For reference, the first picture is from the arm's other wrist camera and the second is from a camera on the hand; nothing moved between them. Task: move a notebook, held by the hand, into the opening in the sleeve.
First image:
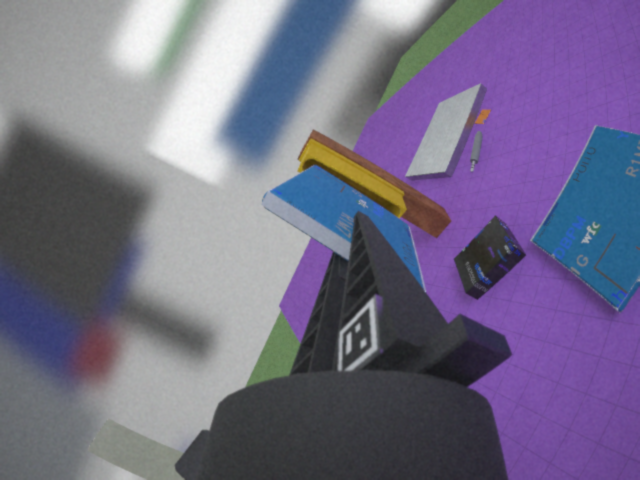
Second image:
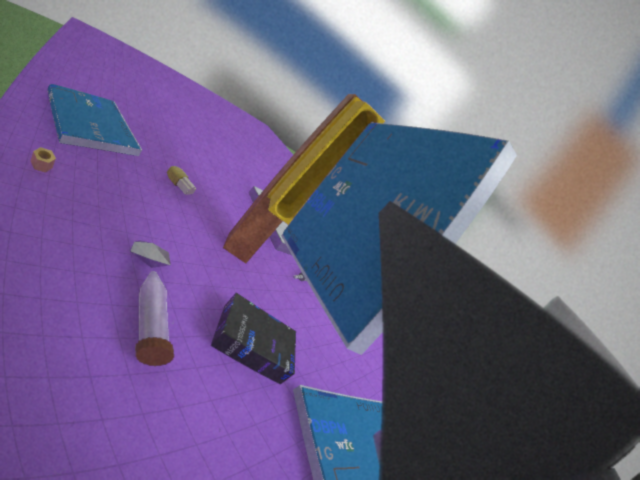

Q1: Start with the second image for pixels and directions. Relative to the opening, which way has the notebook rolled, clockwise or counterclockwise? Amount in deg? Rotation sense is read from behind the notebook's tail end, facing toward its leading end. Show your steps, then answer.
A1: Across its leading end, its midline runs from (286, 237) to (375, 126)
Matched to the opening, that would run from (286, 237) to (375, 126)
So it's rolled about 0°
So: 0°
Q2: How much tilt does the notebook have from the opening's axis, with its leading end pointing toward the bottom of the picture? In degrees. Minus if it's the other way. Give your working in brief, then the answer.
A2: Leading end at (331, 180)
50 mm back along its center line: (371, 204)
If it were straight, that would be at (344, 213)
The difference has a component of 7.3 px toward the top of the picture
At about 2.16 px/mm, that's 7.3 / 2.16 = 3.4 mm
Its tail end leans asin(3.4 / 50) = 4° that way, so its leading end points toward the bottom of the picture
So: 4
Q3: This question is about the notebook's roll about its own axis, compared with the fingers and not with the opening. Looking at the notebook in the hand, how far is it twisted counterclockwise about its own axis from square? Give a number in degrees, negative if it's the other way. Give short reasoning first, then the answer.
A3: Across its leading end, its midline runs from (286, 237) to (375, 126)
Square in the fingers, that would run from (286, 237) to (376, 127)
So it's rolled about 1° counterclockwise
So: 1
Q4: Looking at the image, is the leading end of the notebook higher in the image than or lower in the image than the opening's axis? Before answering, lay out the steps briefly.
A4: Leading end at (331, 180), opening at (325, 165)
Gap along the axis ≈ 20.9 mm
Pushed straight in, it lands at (327, 172)
Its miss has a component of 6.4 px toward the bottom of the picture
Scale that way ≈ 1.51 px/mm
Offset = 6.4 / 1.51 = 4.2 mm
So: Lower
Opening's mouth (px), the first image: (353, 190)
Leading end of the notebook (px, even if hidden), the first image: (359, 199)
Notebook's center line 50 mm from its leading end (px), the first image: (354, 217)
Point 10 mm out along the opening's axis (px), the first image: (354, 195)
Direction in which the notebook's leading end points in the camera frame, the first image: [0.19, -0.34, 0.92]
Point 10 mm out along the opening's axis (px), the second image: (326, 169)
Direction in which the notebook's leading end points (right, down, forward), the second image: [-0.31, -0.37, 0.87]
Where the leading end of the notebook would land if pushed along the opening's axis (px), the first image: (358, 188)
